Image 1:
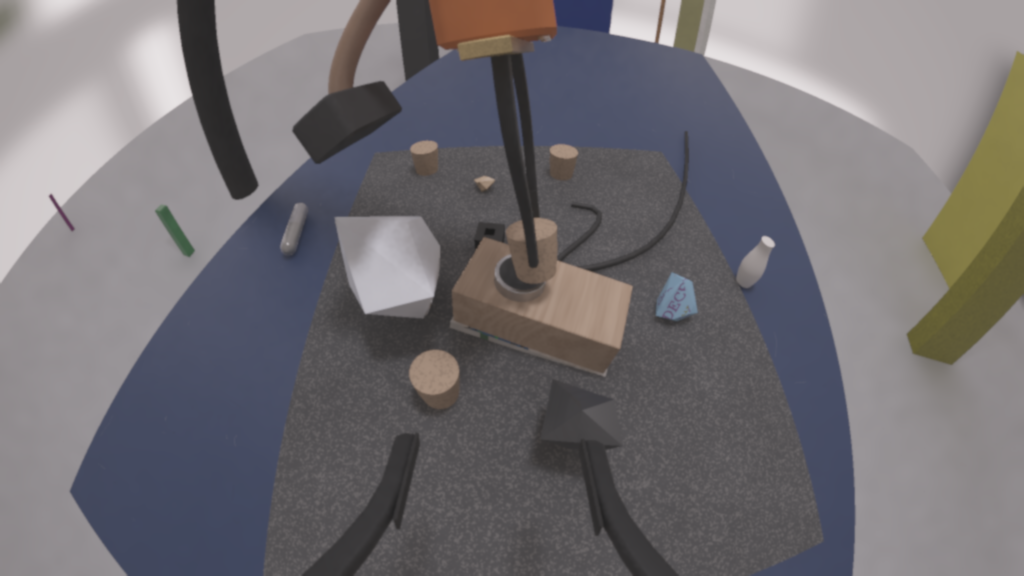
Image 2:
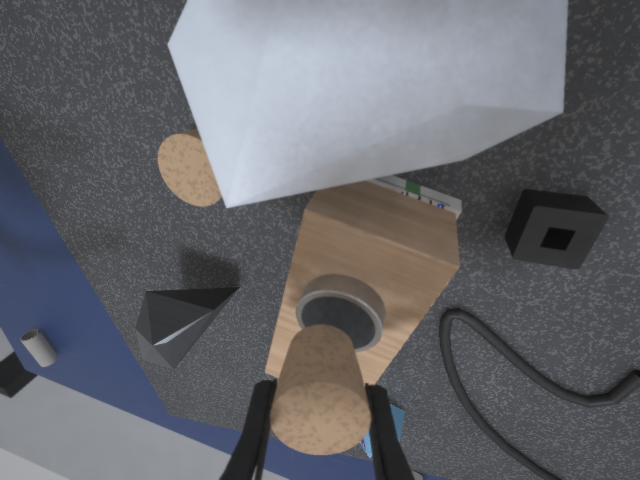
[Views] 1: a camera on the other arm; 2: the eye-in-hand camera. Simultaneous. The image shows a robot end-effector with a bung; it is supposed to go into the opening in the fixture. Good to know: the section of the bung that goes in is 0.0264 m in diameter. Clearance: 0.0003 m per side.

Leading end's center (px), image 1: [536, 272]
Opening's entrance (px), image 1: [521, 272]
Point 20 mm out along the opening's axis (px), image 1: [525, 249]
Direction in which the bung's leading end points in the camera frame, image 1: [0.15, 0.82, 0.55]
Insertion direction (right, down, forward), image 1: [-0.06, 0.62, 0.78]
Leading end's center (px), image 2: [321, 351]
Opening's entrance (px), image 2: [337, 324]
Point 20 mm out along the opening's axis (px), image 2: [321, 374]
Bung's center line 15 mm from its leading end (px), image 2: [320, 384]
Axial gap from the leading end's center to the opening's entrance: 6.5 mm
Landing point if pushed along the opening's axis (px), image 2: [326, 336]
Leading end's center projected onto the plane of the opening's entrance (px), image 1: [535, 279]
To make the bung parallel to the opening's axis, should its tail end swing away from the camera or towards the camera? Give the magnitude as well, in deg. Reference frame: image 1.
15° towards
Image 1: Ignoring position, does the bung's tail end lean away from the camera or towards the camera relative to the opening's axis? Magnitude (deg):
15° away
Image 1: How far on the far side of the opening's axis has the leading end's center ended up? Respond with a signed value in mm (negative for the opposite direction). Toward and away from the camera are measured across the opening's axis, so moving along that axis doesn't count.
-3.4
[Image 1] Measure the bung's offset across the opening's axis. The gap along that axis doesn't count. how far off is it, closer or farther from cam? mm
closer, 3.4 mm
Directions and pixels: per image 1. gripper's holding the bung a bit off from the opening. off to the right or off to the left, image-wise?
to the right
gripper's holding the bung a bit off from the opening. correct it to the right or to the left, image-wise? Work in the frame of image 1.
to the left
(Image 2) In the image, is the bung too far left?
Yes
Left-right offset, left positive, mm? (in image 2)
2.3 mm
